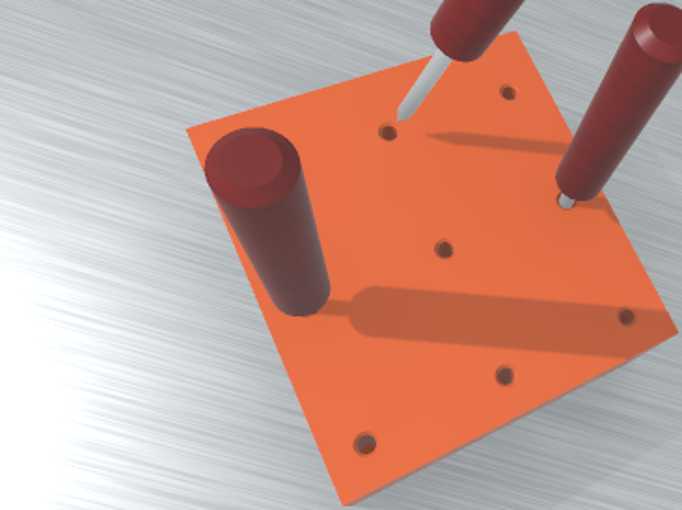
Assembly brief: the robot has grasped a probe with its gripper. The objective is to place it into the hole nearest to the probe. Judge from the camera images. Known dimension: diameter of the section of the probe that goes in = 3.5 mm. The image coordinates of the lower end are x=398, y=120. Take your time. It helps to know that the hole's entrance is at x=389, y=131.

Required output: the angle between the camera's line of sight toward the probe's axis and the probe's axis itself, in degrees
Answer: 30 degrees

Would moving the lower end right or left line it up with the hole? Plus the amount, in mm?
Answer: left, 2.1 mm

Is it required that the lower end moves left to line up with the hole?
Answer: yes

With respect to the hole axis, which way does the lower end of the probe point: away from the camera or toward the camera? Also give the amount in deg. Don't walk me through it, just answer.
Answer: away, 2 degrees

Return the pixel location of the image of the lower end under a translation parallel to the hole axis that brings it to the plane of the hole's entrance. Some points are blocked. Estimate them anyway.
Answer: x=398, y=132

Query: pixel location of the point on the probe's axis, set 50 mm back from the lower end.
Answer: x=477, y=8

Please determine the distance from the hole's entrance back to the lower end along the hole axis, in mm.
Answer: 6.2 mm

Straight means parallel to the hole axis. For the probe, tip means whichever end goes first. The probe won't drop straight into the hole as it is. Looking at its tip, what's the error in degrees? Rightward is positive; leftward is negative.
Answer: -15°

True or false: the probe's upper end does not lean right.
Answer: false
